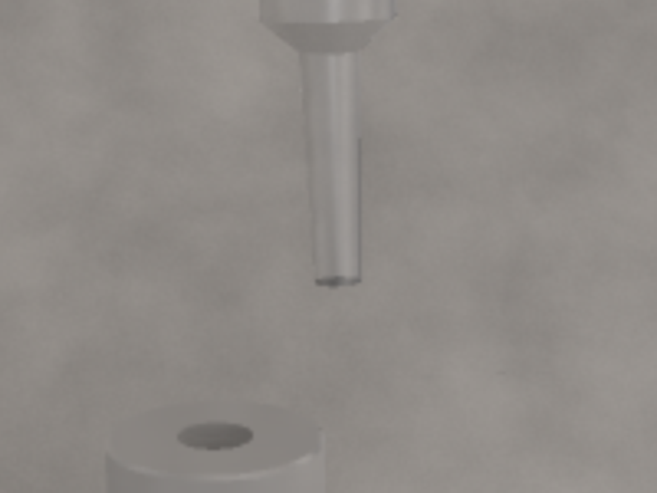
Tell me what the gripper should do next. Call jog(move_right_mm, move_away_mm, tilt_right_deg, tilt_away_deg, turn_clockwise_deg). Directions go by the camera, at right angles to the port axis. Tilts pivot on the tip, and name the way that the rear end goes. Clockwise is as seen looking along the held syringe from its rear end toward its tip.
jog(-11.7, -10.2, 2, -3, 0)
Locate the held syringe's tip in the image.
(337, 281)
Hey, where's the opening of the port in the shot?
(215, 435)
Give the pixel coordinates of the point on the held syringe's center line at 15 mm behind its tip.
(332, 126)
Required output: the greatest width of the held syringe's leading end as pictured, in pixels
48
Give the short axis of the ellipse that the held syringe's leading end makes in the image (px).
10
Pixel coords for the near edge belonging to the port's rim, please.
(213, 449)
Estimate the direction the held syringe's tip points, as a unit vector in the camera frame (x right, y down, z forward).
[0.05, 0.96, 0.27]
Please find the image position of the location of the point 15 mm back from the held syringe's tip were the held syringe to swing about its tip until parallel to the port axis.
(338, 127)
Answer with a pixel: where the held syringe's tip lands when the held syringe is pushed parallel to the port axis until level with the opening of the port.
(336, 398)
